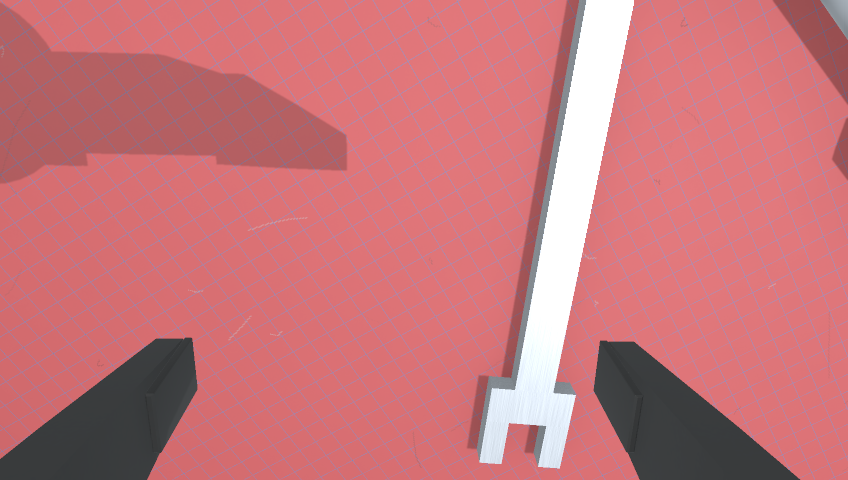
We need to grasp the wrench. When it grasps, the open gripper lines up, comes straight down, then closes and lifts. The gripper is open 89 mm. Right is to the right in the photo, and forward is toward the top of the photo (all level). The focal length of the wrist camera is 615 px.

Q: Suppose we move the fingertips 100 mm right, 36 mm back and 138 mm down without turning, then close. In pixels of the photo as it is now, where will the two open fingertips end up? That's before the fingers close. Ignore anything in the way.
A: (522, 274) and (714, 276)

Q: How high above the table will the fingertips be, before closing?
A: 5 mm

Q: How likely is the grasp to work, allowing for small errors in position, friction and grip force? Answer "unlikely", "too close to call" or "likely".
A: likely

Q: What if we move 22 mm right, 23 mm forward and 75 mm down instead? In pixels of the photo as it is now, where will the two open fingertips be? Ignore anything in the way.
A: (328, 181) and (599, 185)

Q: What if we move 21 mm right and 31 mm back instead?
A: (301, 479) and (670, 478)

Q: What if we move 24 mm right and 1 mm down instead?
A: (305, 358) and (697, 360)

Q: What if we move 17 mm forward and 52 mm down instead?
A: (245, 219) and (548, 223)
